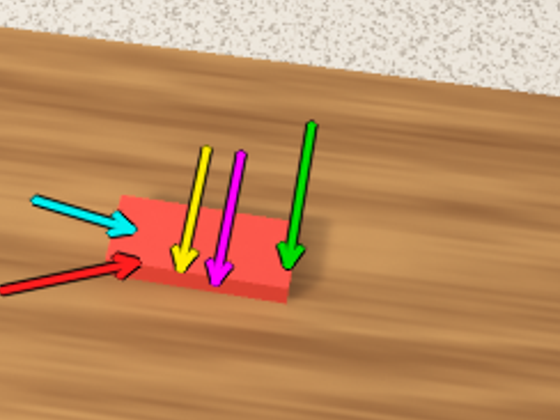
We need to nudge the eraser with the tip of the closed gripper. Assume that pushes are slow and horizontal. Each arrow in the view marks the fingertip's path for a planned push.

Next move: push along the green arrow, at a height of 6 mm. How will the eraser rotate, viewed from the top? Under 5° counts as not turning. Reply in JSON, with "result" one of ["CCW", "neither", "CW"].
{"result": "CW"}
